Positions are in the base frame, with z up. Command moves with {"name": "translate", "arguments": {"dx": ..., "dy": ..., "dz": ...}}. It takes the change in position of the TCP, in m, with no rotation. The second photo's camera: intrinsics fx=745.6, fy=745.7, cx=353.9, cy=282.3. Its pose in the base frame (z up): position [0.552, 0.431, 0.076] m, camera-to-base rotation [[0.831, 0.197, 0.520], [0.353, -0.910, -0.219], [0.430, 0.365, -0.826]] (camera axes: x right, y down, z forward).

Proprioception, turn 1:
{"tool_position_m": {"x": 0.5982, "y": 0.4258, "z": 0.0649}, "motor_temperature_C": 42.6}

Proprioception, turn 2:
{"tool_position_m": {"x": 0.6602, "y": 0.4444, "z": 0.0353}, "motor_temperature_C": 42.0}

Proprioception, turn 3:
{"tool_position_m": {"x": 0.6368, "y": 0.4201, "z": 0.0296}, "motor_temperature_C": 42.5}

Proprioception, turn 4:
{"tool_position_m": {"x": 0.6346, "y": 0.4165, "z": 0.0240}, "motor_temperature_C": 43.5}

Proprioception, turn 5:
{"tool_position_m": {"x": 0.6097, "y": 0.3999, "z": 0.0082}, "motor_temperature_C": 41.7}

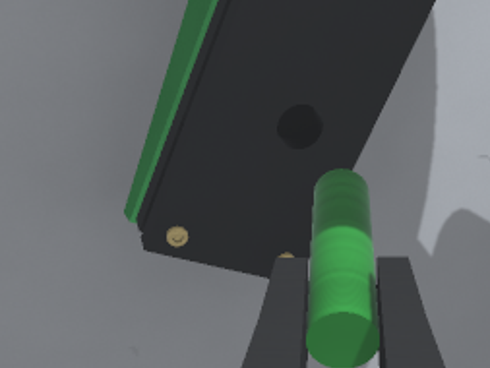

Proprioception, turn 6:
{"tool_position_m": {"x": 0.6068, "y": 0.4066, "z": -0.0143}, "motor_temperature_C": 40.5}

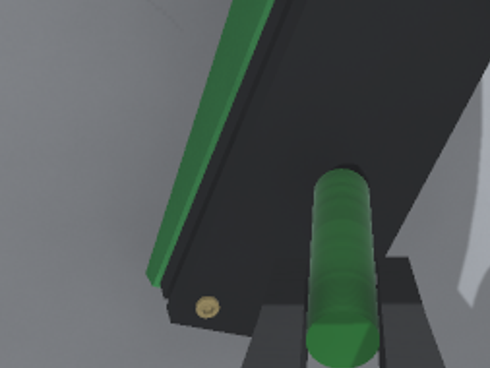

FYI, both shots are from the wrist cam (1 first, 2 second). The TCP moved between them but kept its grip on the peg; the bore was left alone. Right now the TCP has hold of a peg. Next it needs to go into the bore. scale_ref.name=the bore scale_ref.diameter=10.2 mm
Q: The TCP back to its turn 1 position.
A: {"name": "translate", "arguments": {"dx": -0.0086, "dy": 0.0192, "dz": 0.0792}}
